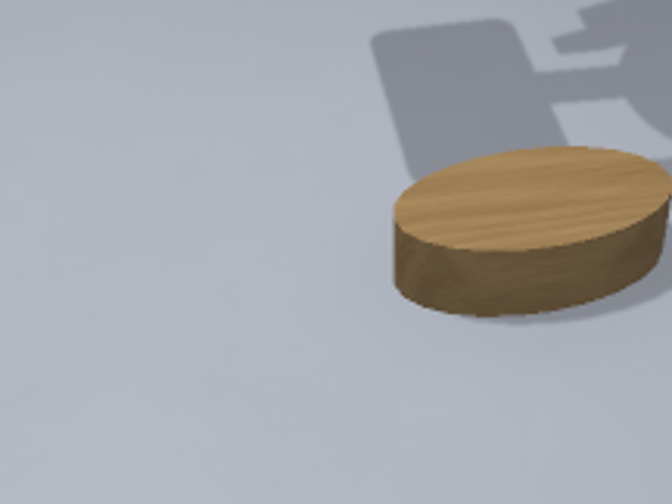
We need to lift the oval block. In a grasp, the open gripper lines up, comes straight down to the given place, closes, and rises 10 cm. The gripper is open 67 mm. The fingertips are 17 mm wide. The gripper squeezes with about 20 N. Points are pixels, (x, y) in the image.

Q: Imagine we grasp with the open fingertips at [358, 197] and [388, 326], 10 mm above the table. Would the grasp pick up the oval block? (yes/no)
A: no
